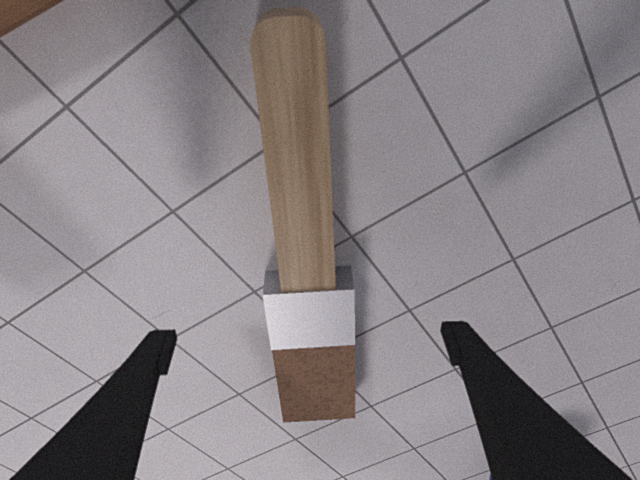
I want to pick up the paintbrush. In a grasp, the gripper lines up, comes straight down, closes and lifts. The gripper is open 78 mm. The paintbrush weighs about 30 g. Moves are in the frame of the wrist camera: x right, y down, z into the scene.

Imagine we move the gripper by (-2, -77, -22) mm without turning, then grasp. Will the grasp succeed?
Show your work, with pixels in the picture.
Open fingertips: (141, 37) and (454, 33)
Their height above the table: 5 mm
Way in: clear.
The fingers overlap it by 7 mm from their tips.
Width at the pads: 17 mm
Once gripped, the pads press on it head-on.
Weight: about 30 g
Center of mass: (308, 282), 79 mm horizontally from the middle of where it's gripped
The pads can hold that.
Answer: Yes

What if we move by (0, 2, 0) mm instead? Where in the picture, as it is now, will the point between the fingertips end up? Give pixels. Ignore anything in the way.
(309, 336)
